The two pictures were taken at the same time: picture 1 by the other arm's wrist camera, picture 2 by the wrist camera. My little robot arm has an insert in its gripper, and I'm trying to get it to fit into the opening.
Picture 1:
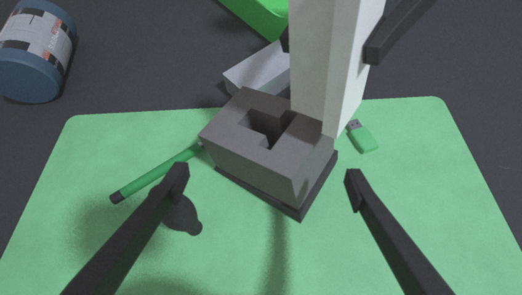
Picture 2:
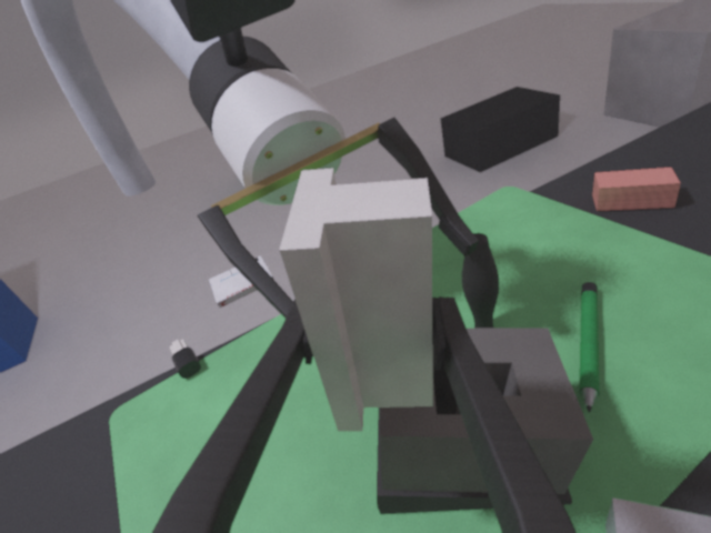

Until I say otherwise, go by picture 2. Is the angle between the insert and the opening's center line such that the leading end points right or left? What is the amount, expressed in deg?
3 degrees right

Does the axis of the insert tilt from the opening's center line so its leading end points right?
yes

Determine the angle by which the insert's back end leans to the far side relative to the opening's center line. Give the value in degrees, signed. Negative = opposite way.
-5

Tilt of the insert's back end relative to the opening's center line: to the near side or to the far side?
near side

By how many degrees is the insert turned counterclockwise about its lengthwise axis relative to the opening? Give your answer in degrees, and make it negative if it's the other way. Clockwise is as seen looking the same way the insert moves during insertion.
0

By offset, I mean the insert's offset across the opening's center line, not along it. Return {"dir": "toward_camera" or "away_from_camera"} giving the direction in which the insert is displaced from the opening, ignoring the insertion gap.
{"dir": "toward_camera"}

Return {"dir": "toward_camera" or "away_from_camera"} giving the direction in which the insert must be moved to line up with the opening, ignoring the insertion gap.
{"dir": "away_from_camera"}

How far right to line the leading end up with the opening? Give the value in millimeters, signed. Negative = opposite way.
38.3

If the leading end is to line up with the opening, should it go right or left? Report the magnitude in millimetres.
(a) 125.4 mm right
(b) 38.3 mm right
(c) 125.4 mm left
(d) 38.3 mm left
b

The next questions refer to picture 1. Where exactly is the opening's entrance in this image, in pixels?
[263, 123]

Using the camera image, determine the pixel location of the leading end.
[322, 110]

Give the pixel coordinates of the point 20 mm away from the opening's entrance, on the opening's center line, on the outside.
[257, 104]

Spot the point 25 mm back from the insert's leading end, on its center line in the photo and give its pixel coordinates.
[325, 79]

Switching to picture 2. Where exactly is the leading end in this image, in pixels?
[385, 387]

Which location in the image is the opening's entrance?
[474, 378]

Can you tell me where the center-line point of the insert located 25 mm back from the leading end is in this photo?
[380, 352]

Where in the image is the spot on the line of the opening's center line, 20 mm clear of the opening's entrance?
[479, 349]

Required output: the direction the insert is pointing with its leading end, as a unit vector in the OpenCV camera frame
[0.11, 0.73, 0.67]

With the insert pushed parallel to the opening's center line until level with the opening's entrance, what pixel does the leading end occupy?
[386, 407]

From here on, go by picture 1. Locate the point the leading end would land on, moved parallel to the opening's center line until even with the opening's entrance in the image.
[322, 124]
